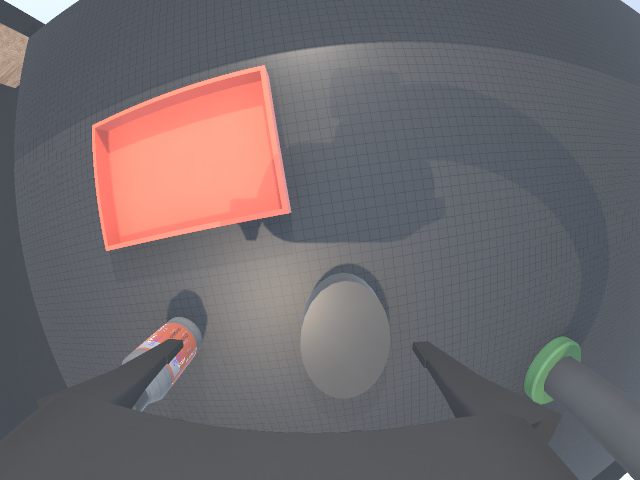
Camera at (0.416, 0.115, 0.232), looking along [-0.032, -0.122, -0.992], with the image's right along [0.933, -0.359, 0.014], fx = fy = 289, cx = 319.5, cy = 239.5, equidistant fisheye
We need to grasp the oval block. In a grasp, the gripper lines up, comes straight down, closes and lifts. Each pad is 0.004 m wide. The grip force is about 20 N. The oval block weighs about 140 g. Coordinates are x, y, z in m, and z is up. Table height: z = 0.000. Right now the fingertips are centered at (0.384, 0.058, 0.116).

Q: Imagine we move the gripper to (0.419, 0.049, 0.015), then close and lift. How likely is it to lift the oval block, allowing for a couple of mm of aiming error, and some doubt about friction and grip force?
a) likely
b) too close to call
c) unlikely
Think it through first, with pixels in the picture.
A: Open fingertips: (280, 281) and (416, 279)
Their height above the table: 0.015 m
Way in: clear.
The fingers overlap it by 0.010 m from their tips.
They meet a corner or a slope.
That's too steep for friction to hold.
Answer: c

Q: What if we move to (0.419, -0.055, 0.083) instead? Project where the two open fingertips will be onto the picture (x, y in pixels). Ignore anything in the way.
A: (331, 437) and (472, 419)

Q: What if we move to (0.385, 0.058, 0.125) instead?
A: (176, 351) and (421, 353)
